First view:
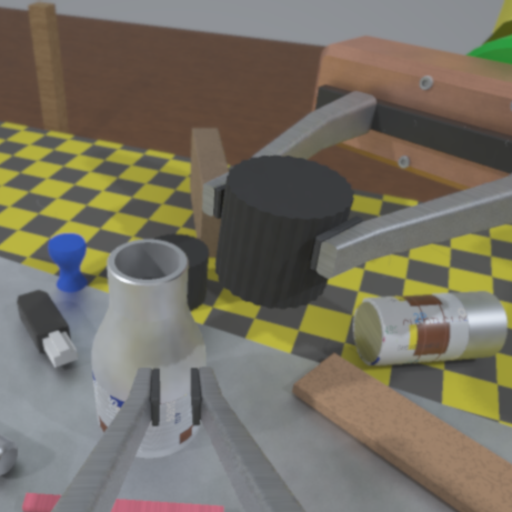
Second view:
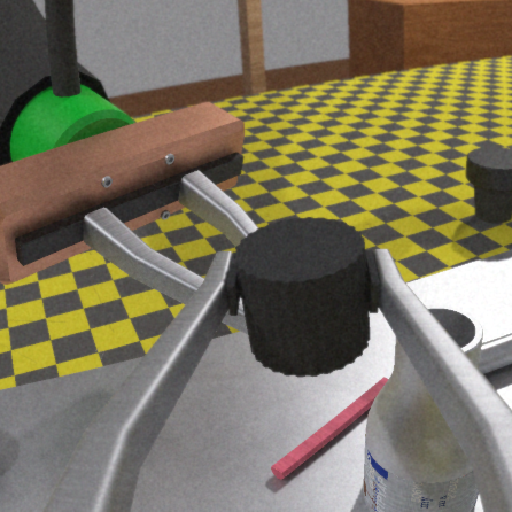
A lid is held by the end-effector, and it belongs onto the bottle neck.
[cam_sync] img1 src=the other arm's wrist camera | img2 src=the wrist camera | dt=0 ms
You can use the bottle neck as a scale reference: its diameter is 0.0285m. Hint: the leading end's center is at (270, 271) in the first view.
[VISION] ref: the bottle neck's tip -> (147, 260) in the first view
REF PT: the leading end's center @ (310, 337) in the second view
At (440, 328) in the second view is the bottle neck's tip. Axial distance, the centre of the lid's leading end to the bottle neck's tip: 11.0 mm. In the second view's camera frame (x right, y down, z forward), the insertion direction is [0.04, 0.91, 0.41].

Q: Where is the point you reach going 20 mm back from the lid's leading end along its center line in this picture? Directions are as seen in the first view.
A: (282, 216)

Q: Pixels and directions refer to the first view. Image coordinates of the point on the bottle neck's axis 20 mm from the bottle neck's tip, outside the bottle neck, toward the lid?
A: (146, 209)

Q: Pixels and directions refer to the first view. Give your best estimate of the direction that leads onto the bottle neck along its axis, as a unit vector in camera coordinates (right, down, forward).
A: [-0.02, 0.76, 0.65]

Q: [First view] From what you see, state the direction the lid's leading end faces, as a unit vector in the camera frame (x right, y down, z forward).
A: [-0.06, 0.73, 0.68]

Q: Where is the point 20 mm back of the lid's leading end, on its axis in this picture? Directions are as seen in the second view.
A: (302, 279)

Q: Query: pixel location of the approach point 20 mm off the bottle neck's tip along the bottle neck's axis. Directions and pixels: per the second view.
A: (444, 275)

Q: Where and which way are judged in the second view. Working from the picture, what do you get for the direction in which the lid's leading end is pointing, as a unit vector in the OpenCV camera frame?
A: [0.10, 0.91, 0.41]

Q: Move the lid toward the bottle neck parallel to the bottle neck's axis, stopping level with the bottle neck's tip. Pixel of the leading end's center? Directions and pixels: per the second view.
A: (311, 367)

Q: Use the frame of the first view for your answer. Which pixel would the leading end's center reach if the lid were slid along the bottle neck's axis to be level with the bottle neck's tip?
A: (265, 300)

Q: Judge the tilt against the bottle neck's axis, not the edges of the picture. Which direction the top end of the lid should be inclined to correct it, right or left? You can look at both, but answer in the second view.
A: It should be inclined to the right.

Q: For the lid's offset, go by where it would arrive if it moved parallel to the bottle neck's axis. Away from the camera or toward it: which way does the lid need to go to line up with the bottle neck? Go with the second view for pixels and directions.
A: away

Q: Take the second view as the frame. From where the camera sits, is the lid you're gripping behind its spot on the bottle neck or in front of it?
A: In front
